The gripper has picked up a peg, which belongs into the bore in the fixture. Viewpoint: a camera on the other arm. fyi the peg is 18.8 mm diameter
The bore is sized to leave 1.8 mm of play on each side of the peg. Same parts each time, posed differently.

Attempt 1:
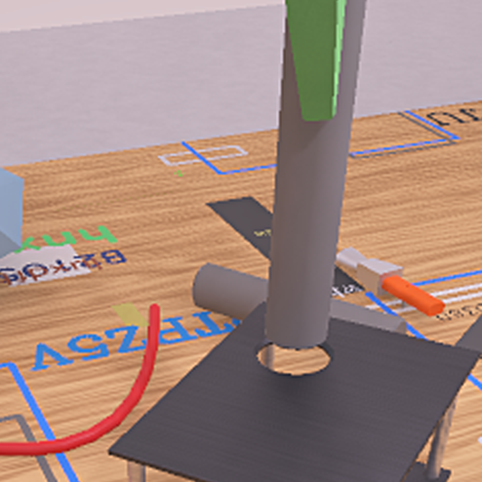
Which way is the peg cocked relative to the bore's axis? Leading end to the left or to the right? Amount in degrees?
0 degrees
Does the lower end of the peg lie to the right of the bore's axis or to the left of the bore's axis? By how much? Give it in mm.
0.0 mm
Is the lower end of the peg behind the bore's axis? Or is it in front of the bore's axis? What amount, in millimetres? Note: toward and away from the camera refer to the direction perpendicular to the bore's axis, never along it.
0.0 mm
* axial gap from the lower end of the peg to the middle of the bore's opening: 5.4 mm

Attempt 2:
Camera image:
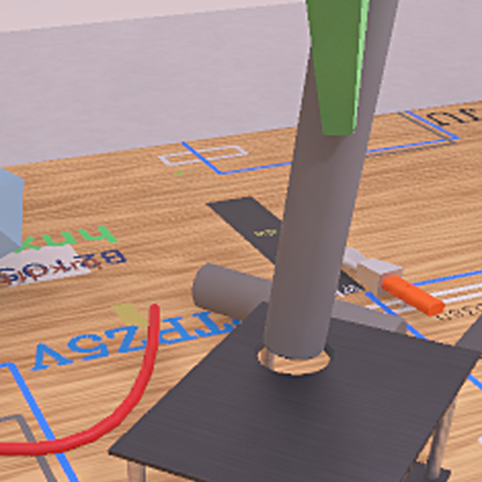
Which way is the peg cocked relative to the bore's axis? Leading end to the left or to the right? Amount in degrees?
left, 5 degrees
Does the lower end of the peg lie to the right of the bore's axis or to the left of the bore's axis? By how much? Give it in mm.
left, 0.5 mm
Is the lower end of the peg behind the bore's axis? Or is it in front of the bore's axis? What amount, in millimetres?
in front, 1.6 mm
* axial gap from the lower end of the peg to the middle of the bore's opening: 3.1 mm

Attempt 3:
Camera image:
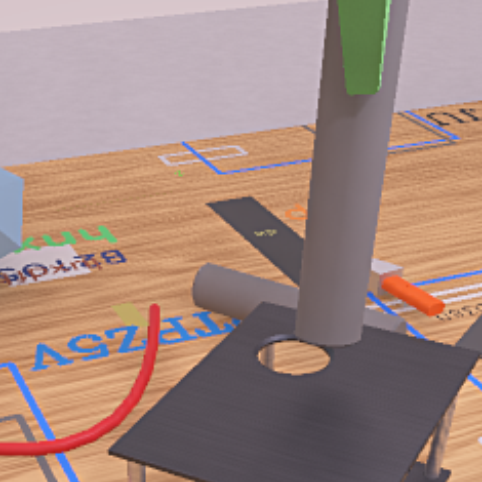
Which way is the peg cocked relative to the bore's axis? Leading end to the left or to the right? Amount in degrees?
0 degrees
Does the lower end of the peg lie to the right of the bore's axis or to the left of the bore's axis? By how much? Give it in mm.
right, 9.3 mm
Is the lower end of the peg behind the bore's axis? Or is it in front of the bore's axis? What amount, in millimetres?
in front, 15.2 mm
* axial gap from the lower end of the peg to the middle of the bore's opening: 13.1 mm

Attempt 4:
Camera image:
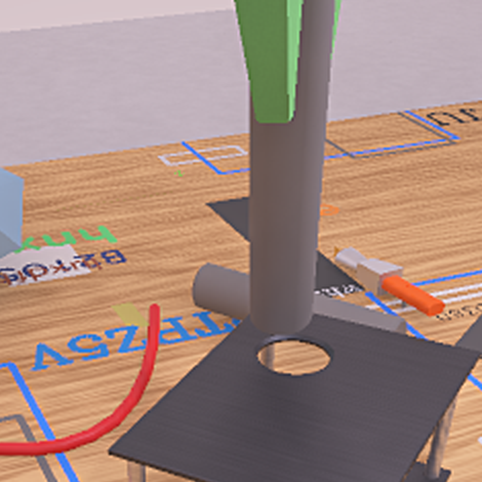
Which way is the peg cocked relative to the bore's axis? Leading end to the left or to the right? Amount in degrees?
right, 2 degrees
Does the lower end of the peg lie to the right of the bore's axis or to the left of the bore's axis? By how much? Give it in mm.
left, 4.9 mm
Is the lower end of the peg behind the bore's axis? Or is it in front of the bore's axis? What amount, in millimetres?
behind, 1.2 mm
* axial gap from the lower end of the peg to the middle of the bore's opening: 11.3 mm

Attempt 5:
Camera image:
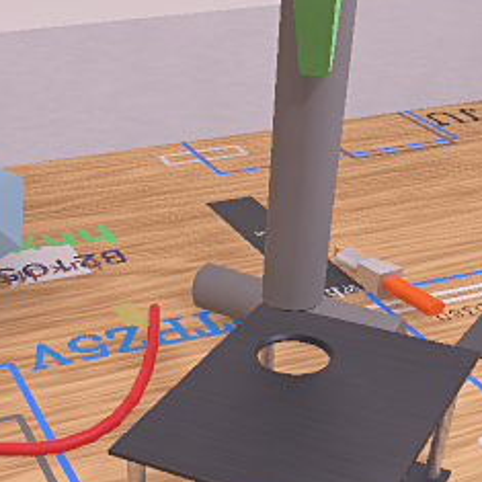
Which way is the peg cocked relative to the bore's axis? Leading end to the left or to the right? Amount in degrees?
0 degrees
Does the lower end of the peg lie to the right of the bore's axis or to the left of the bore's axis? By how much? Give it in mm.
left, 2.0 mm
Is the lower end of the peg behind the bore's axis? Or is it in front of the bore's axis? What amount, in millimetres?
behind, 10.4 mm
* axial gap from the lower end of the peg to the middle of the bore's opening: 12.1 mm

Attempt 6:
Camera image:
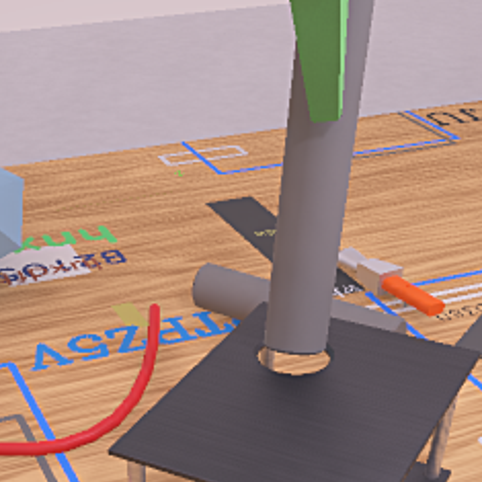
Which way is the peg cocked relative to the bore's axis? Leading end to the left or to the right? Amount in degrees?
left, 2 degrees
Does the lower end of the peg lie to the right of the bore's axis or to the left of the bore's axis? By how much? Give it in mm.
left, 0.1 mm
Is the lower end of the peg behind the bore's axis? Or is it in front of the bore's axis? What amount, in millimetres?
in front, 2.9 mm
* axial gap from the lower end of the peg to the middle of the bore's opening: 3.0 mm

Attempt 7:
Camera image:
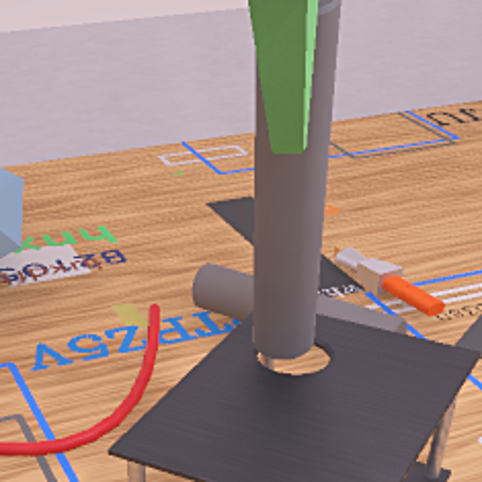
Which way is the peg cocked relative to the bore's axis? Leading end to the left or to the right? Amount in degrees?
right, 2 degrees
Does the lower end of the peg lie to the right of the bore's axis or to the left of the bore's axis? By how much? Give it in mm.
left, 3.6 mm
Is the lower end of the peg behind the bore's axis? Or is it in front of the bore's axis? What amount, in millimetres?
behind, 1.2 mm
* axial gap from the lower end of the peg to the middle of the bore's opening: 2.9 mm
